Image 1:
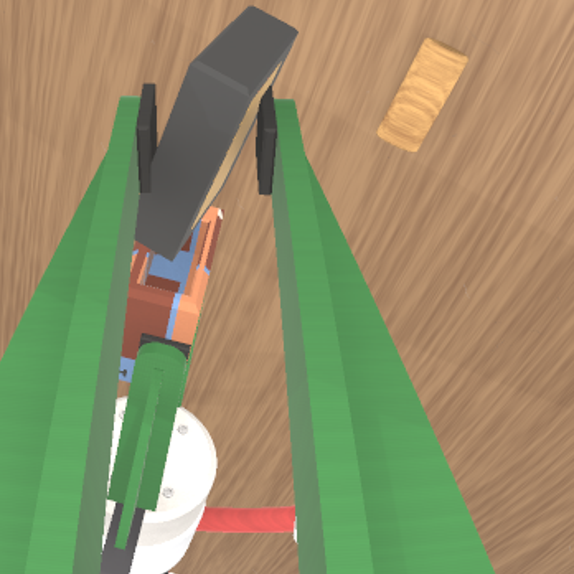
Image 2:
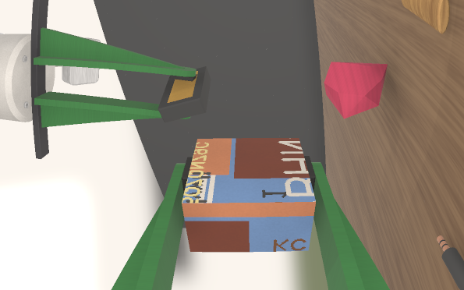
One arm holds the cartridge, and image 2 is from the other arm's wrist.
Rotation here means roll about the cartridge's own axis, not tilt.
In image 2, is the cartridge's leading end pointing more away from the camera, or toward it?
Toward

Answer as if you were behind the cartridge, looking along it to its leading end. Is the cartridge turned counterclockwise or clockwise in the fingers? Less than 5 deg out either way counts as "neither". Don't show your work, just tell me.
Clockwise

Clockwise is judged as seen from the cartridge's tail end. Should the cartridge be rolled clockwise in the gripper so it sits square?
No

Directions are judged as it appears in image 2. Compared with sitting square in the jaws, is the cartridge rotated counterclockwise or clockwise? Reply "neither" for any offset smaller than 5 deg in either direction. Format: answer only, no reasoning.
Counterclockwise

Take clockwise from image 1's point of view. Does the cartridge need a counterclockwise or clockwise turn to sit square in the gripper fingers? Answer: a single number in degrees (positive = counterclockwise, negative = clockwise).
+24
